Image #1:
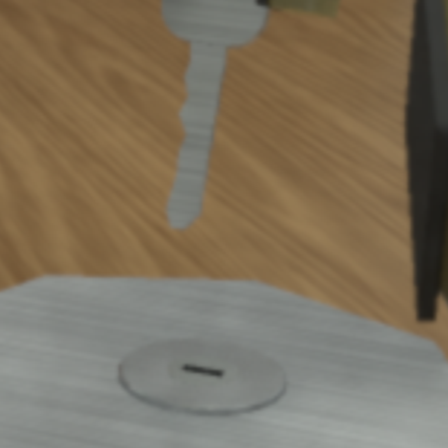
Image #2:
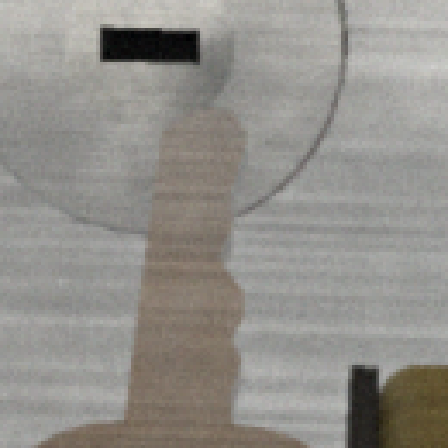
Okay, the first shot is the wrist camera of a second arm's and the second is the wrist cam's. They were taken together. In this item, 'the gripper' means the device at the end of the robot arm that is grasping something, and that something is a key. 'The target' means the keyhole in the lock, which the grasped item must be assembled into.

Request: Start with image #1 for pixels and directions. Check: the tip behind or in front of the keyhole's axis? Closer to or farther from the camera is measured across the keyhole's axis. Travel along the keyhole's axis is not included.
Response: Behind

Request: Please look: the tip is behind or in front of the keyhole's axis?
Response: Behind

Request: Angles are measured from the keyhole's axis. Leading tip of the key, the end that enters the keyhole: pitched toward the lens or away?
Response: Toward the lens

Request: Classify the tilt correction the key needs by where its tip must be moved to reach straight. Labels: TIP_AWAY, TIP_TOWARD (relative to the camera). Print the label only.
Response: TIP_AWAY

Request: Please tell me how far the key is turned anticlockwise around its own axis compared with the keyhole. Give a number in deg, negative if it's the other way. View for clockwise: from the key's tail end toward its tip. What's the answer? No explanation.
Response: 0

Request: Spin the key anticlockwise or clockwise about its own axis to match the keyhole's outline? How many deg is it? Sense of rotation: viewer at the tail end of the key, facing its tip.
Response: 0°

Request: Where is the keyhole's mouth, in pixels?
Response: (203, 371)

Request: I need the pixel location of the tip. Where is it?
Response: (177, 228)

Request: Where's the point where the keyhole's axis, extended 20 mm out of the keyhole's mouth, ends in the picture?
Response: (211, 262)

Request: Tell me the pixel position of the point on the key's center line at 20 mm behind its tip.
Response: (197, 113)

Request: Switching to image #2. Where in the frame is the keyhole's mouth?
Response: (149, 45)

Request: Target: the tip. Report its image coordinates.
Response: (215, 119)

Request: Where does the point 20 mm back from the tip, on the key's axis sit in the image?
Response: (195, 308)

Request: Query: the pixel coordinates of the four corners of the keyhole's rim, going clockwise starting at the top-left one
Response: (100, 26), (199, 29), (199, 64), (100, 61)

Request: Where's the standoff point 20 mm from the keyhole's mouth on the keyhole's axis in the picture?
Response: (124, 102)

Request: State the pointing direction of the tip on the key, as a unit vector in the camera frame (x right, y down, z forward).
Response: [0.02, -0.67, 0.74]

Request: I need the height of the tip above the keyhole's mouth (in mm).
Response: 25.0

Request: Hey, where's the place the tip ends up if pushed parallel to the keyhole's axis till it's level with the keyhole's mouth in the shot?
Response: (236, 46)

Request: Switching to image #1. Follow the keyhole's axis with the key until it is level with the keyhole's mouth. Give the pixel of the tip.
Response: (167, 365)

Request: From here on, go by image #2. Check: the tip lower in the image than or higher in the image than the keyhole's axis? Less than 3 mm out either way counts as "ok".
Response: ok
